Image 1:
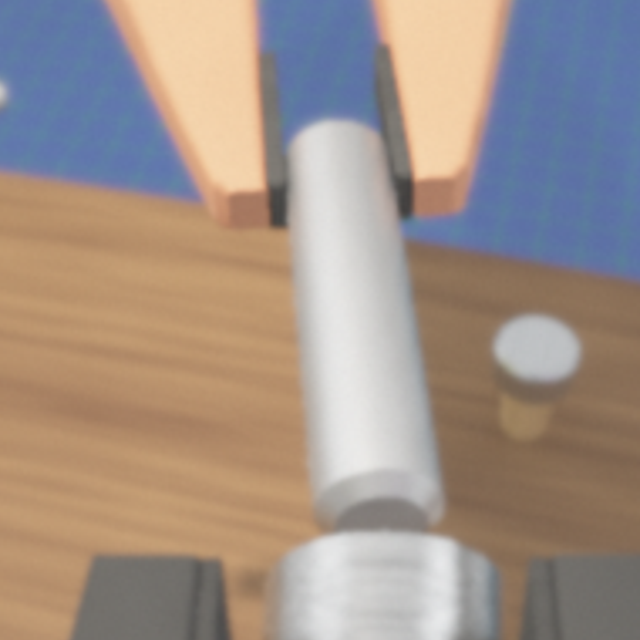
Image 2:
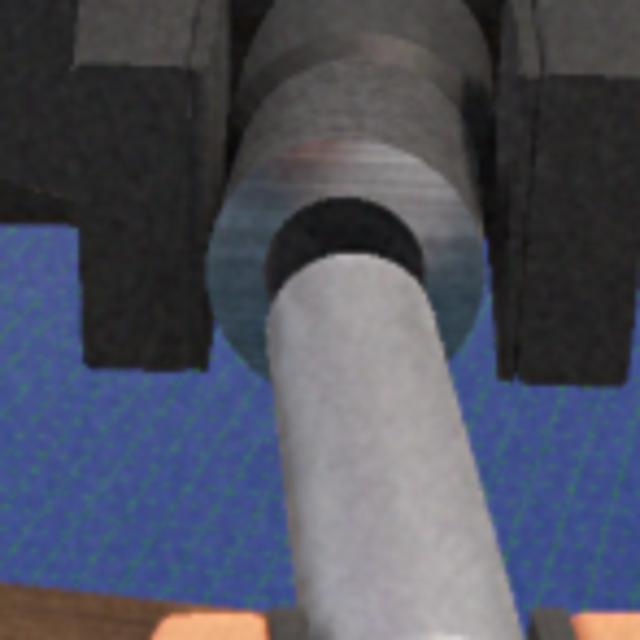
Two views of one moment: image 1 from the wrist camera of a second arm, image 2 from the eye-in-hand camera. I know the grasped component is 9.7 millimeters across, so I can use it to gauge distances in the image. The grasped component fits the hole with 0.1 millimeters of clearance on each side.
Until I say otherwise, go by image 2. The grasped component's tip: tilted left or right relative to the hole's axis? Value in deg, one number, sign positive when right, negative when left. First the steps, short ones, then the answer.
Tip at (348, 321)
30 mm back along its center line: (400, 587)
If it were straight, that would be at (323, 541)
The difference has a component of 82.1 px right
At about 21.66 px/mm, that's 82.1 / 21.66 = 3.8 mm
Its back end leans asin(3.8 / 30) = 7° that way, so its tip points left
Answer: -7
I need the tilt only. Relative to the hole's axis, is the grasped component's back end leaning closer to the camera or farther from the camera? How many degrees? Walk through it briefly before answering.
Tip at (348, 321)
30 mm back along its center line: (400, 587)
If it were straight, that would be at (323, 541)
The difference has a component of 39.3 px farther from the camera
At about 19.54 px/mm, that's 39.3 / 19.54 = 2.0 mm
Its back end leans asin(2.0 / 30) = 4° that way, so its tip points closer to the camera
Answer: farther, 4 degrees
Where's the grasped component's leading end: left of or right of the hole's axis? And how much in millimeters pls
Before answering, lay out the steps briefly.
Tip at (348, 321), hole at (344, 275)
Gap along the axis ≈ 6.2 mm
Pushed straight in, it lands at (351, 286)
Its miss has a component of 8.8 px right
Scale that way ≈ 16.38 px/mm
Offset = 8.8 / 16.38 = 0.5 mm
Answer: right, 0.5 mm
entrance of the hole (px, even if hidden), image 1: (385, 595)
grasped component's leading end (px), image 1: (381, 525)
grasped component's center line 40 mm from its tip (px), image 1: (338, 174)
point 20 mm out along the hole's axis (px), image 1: (391, 370)
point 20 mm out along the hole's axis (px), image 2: (329, 395)
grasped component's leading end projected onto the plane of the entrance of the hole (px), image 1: (379, 600)
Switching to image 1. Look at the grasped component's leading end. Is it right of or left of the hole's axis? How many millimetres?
left, 0.5 mm
